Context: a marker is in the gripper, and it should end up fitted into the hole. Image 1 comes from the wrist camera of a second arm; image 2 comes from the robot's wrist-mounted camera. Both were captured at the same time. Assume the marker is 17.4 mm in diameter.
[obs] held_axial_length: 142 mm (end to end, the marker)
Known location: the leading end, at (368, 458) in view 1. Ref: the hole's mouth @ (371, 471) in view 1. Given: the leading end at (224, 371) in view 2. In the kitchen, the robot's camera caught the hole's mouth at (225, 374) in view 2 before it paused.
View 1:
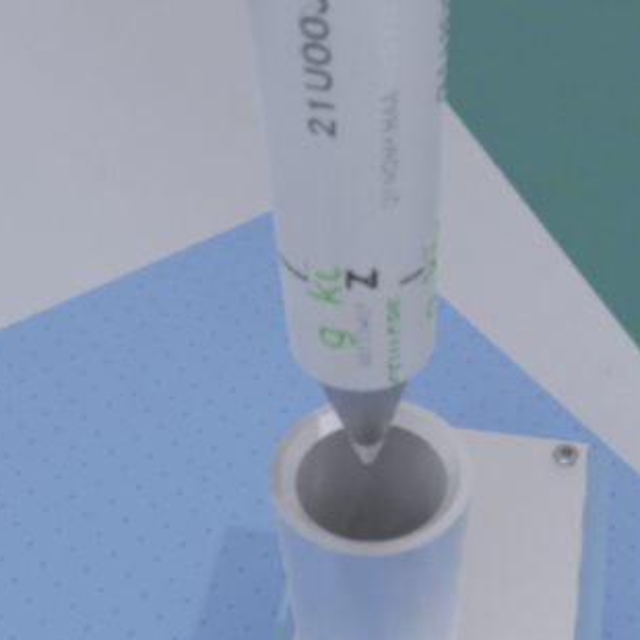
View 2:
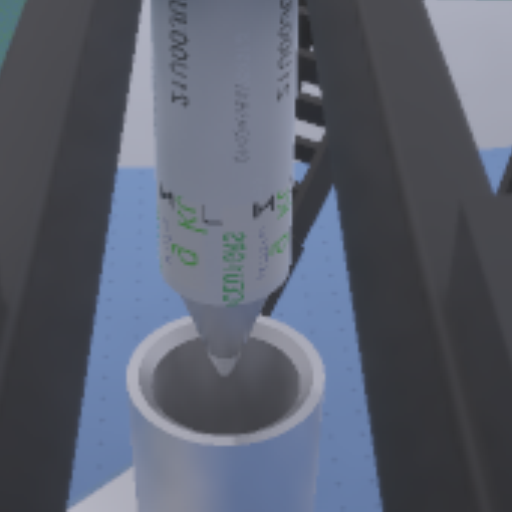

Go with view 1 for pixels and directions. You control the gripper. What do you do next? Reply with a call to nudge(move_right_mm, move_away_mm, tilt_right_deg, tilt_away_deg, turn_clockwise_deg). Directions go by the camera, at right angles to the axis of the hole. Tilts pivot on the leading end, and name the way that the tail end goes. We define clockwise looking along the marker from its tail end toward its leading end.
nudge(0.4, -1.0, 0, 0, 0)
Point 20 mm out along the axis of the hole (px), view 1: (366, 367)
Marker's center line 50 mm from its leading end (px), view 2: (224, 96)
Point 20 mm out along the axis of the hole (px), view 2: (225, 279)
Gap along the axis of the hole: 0.17 cm
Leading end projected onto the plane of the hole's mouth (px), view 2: (224, 379)
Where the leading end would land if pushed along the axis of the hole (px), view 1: (368, 466)
